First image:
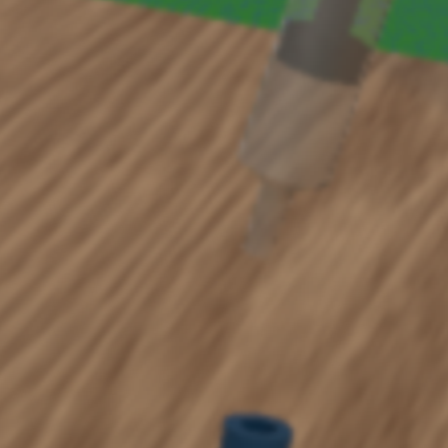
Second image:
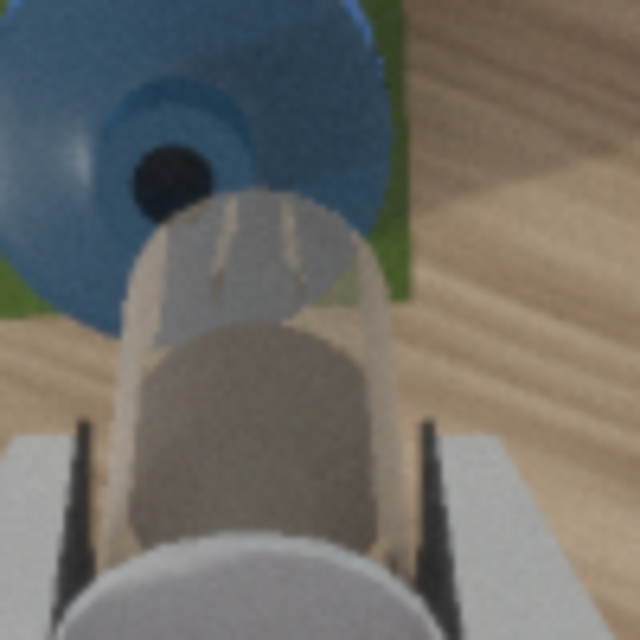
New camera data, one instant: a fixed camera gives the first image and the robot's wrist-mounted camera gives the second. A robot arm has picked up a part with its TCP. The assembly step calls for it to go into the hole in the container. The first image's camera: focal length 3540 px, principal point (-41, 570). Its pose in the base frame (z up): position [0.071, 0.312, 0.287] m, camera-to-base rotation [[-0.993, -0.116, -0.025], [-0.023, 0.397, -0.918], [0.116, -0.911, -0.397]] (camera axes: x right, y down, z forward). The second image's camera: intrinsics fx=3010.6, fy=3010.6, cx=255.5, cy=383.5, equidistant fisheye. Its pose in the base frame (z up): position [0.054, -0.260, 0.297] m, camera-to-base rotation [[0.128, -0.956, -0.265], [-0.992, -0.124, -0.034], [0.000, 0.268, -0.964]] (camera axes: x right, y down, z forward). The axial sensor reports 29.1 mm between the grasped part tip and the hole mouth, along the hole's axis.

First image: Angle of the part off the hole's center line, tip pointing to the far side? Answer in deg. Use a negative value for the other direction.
-2
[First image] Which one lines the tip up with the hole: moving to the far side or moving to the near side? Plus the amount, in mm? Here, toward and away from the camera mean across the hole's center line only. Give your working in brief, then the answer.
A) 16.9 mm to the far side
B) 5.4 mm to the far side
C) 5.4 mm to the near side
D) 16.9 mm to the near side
Tip at (255, 252), hole at (258, 426)
Gap along the axis ≈ 29.1 mm
Pushed straight in, it lands at (230, 411)
Its miss has a component of 10.7 px to the far side
Scale that way ≈ 2.0 px/mm
Offset = 10.7 / 2.0 = 5.4 mm
Final answer: C
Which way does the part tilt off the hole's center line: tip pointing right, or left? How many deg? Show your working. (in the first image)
Tip at (255, 252)
30 mm back along its center line: (310, 88)
If it were straight, that would be at (282, 83)
The difference has a component of 28.5 px right
At about 5.98 px/mm, that's 28.5 / 5.98 = 4.8 mm
Its rear end leans asin(4.8 / 30) = 9° that way, so its tip points left
Final answer: Left, 9°
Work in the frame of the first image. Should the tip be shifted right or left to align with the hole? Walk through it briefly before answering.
Tip at (255, 252), hole at (258, 426)
Gap along the axis ≈ 29.1 mm
Pushed straight in, it lands at (230, 411)
Its miss has a component of 29.8 px left
Scale that way ≈ 5.78 px/mm
Offset = 29.8 / 5.78 = 5.2 mm
Final answer: Right
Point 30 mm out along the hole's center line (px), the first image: (285, 262)
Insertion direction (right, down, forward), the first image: [-0.12, 0.91, 0.40]
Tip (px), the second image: (257, 220)
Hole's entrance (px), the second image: (173, 186)
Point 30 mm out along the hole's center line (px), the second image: (161, 278)
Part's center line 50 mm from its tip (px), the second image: (256, 582)
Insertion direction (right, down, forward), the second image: [0.00, -0.27, 0.96]
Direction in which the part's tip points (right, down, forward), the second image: [0.00, -0.42, 0.91]
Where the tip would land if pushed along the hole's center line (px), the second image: (257, 137)
